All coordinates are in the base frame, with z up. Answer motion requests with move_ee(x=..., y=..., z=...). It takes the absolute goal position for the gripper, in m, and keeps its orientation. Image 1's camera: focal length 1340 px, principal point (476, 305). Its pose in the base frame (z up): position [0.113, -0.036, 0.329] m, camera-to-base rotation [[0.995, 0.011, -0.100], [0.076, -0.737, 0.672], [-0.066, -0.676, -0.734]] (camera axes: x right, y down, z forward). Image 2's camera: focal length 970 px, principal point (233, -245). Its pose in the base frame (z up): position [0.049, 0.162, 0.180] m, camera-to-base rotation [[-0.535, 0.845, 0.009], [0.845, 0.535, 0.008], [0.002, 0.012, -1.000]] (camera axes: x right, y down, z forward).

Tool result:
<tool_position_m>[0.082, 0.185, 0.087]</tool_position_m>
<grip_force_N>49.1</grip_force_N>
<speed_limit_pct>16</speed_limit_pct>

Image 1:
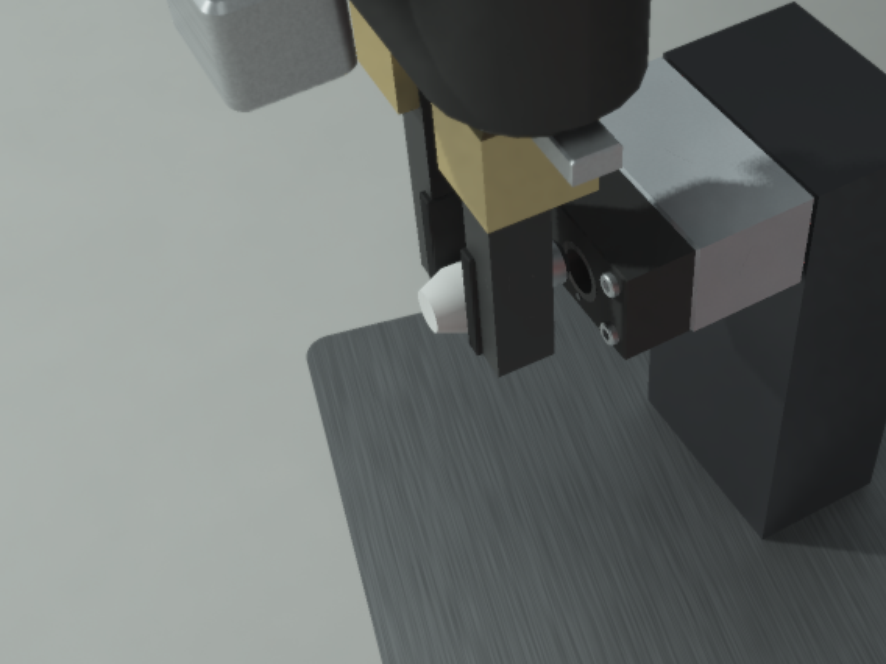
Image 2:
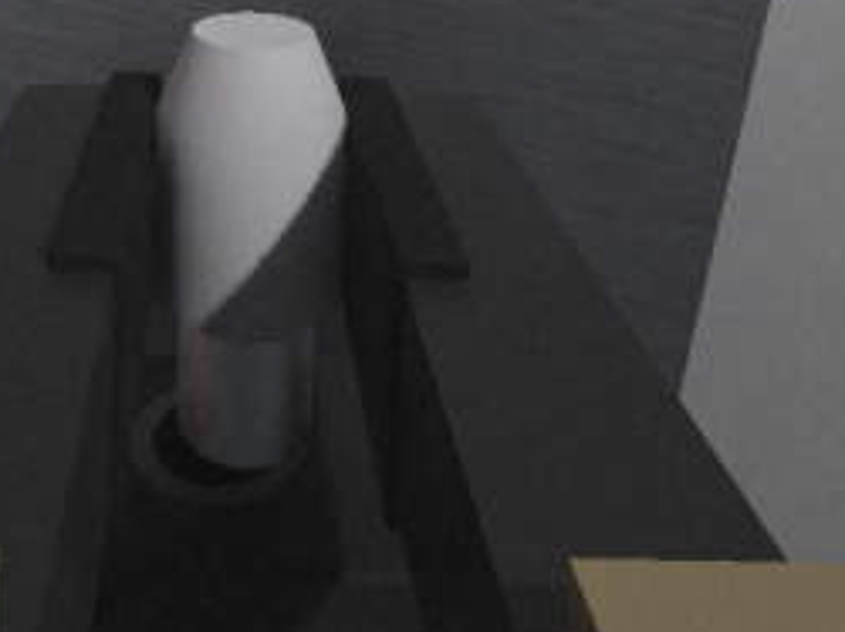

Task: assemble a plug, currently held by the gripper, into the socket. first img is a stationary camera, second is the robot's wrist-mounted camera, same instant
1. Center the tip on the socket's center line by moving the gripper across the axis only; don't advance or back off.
move_ee(x=0.083, y=0.183, z=0.082)
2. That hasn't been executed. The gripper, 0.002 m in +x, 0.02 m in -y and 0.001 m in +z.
move_ee(x=0.084, y=0.165, z=0.088)
